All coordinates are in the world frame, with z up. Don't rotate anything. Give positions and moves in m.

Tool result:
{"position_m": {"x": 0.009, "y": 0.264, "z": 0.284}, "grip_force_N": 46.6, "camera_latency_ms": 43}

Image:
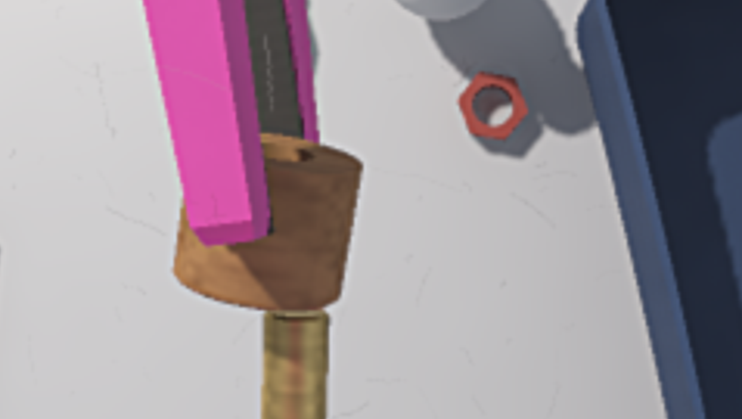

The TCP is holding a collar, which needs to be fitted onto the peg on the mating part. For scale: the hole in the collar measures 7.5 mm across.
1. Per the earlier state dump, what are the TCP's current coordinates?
{"x": 0.009, "y": 0.264, "z": 0.284}
